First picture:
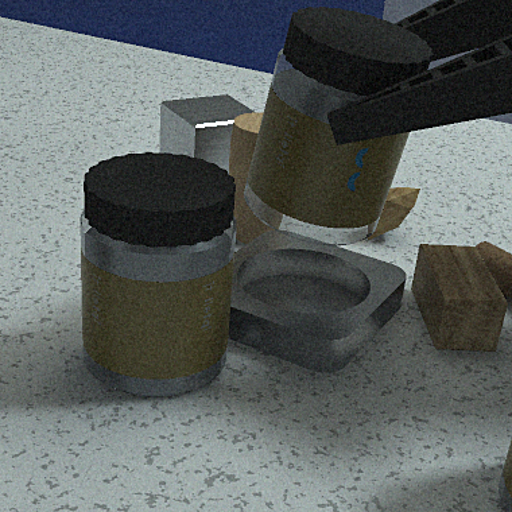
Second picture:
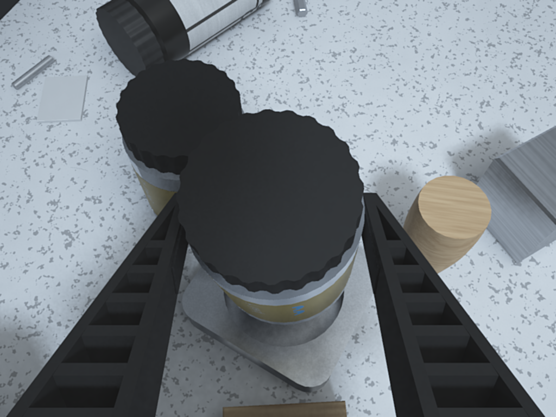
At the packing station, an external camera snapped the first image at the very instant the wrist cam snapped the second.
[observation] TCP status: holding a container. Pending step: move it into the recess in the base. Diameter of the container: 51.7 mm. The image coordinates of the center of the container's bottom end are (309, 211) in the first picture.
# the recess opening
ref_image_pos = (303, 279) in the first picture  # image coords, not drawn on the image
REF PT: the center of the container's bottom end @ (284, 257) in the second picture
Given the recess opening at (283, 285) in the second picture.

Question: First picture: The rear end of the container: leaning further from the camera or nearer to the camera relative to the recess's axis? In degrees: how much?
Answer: 4° nearer

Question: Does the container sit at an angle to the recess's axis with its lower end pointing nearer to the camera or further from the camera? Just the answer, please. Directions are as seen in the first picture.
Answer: Further

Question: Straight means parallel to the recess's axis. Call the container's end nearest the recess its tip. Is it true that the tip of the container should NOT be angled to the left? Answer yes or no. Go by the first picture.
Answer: yes

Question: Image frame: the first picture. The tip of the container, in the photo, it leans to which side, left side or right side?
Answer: left

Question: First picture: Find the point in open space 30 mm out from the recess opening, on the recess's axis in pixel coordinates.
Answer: (312, 209)

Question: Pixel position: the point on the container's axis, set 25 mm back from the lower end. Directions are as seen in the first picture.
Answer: (327, 152)

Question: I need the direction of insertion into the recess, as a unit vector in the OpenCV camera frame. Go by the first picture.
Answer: [-0.07, 0.86, 0.51]

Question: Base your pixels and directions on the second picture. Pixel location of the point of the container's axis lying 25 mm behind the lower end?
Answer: (280, 239)

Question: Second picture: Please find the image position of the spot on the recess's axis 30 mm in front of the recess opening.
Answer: (284, 259)

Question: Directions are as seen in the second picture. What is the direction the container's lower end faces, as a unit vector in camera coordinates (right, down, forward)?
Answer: [0.08, 0.34, 0.94]

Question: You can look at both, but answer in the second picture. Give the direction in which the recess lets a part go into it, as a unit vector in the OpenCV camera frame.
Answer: [0.00, 0.47, 0.88]

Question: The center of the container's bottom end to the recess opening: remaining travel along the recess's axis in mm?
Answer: 29.3 mm

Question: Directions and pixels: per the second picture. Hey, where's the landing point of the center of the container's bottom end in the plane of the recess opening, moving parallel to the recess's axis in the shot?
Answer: (283, 283)

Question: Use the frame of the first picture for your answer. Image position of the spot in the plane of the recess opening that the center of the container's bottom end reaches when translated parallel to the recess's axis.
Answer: (301, 278)
